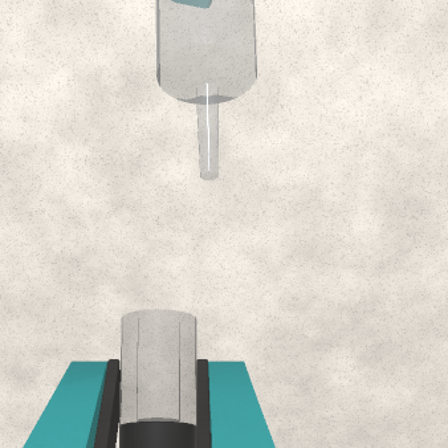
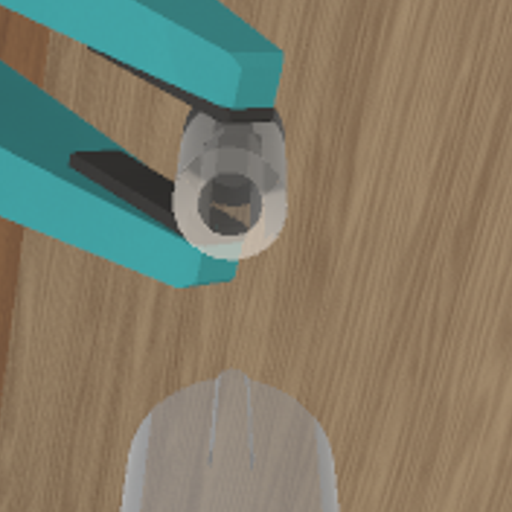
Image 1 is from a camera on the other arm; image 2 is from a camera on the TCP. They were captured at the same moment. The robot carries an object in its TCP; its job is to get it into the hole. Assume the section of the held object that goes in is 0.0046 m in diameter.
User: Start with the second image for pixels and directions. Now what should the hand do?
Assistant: Shift the object 1.3 mm to the left and 9.9 mm nearer to the camera. Then slide it straight in.
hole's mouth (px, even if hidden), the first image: (159, 319)
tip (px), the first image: (209, 176)
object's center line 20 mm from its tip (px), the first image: (207, 84)
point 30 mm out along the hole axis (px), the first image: (160, 169)
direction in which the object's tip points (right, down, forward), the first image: [0.02, 0.98, -0.19]
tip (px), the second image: (232, 384)
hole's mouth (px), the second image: (230, 204)
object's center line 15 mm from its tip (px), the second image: (231, 444)
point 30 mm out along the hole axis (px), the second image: (224, 298)
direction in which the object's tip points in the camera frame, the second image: [-0.02, -0.55, 0.84]
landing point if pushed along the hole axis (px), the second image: (236, 282)
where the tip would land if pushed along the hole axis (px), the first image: (210, 323)

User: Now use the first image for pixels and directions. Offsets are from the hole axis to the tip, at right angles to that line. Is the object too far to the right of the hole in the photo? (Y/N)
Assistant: Y

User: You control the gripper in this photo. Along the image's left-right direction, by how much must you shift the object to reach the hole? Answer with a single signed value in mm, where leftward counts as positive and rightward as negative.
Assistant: +9.6 mm
